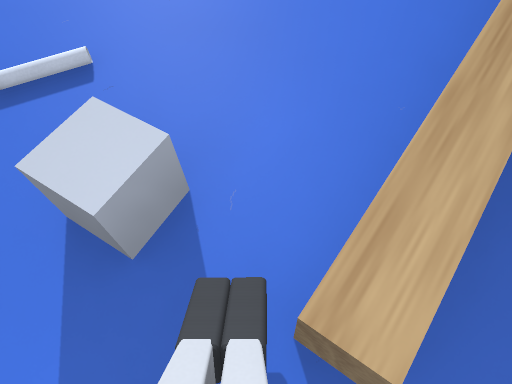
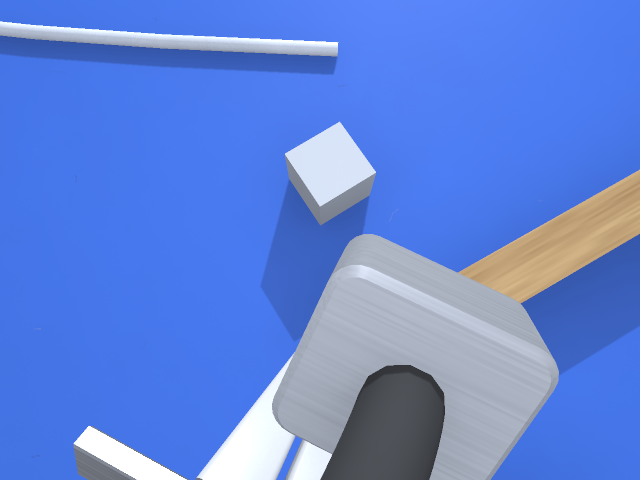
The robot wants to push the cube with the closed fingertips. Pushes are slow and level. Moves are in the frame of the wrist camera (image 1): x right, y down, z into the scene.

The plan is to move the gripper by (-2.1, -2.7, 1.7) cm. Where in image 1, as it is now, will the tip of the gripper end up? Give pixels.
(161, 182)

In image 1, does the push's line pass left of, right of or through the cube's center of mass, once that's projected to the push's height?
Right of it

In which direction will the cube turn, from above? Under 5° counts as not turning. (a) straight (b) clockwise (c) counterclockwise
c

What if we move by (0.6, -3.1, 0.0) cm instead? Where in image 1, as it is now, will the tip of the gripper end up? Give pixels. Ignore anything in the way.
(256, 164)

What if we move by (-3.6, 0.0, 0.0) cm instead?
(83, 293)

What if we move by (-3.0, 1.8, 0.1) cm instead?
(108, 365)

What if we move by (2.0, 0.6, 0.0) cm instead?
(314, 319)
